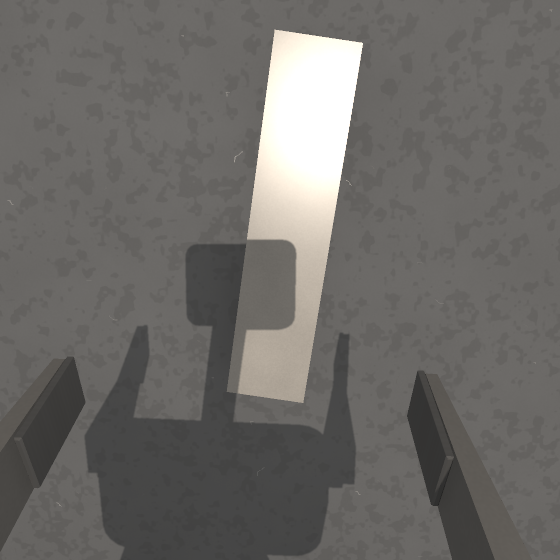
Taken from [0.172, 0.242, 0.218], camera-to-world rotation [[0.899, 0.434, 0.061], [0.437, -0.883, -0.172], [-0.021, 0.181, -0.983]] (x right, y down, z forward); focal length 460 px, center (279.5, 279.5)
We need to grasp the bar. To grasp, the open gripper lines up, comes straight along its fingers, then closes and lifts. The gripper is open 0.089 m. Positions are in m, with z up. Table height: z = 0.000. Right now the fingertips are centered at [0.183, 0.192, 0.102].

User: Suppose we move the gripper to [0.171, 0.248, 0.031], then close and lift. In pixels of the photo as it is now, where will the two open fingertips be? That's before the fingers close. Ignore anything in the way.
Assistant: [181, 177] and [405, 185]

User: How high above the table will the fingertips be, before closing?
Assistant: 0.031 m

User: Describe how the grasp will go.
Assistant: The fingers miss it, and close on air.

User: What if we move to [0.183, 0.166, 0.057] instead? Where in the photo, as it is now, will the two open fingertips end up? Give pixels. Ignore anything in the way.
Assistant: [109, 390] and [346, 400]

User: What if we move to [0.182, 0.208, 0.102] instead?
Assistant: [96, 326] and [435, 340]

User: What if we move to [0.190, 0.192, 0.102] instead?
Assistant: [104, 390] and [434, 403]

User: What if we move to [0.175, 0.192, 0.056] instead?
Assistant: [116, 320] and [359, 330]

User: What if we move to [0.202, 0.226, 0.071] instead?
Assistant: [213, 278] and [487, 288]
